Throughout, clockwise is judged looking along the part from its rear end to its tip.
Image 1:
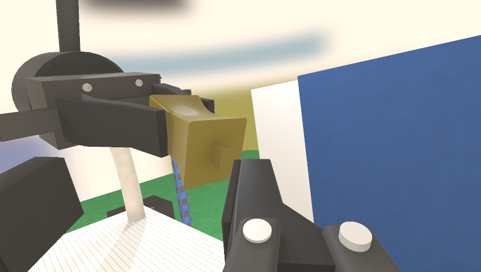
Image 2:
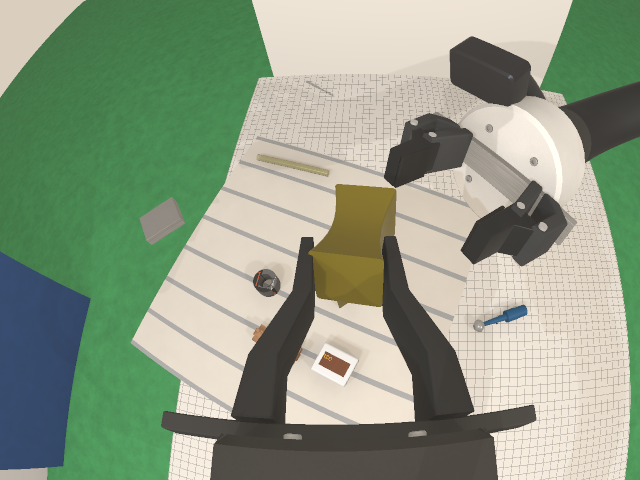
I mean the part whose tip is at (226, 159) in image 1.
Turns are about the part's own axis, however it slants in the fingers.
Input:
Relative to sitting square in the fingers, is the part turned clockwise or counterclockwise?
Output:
counterclockwise
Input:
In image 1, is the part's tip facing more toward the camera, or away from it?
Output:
toward
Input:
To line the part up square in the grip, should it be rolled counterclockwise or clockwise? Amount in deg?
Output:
clockwise, 4.7 deg
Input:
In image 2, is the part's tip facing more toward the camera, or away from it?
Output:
away
